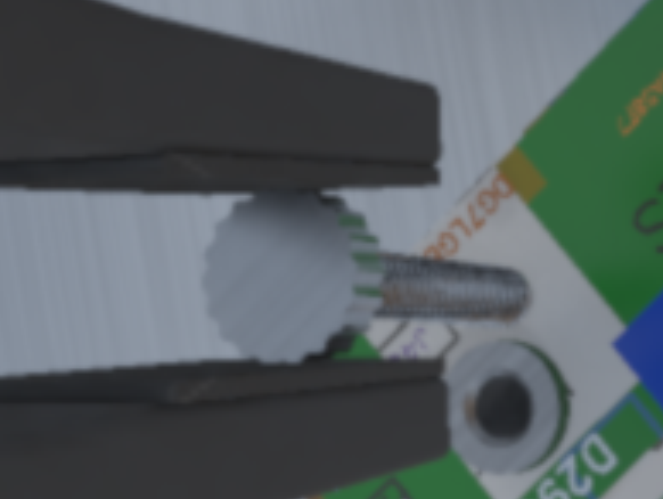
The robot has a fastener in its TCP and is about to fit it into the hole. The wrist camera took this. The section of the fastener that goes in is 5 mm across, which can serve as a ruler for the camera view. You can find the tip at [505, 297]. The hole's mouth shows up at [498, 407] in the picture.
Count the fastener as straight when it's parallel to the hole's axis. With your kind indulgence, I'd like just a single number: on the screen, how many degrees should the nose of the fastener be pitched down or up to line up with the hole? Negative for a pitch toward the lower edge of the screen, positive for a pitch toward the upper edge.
+3°

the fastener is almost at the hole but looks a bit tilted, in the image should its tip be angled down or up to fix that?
its tip should be angled up.

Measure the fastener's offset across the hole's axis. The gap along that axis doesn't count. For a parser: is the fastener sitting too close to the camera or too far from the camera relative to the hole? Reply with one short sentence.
It is too close to the camera.

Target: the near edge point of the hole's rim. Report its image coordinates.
[527, 406]

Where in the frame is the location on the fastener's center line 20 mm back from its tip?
[368, 284]

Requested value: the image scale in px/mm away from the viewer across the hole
10.7

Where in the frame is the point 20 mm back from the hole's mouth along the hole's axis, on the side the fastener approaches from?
[363, 420]

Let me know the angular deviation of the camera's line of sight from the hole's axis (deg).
30

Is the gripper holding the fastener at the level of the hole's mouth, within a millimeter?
No

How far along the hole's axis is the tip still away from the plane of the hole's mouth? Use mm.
6.0 mm

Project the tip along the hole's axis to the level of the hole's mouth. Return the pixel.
[542, 297]
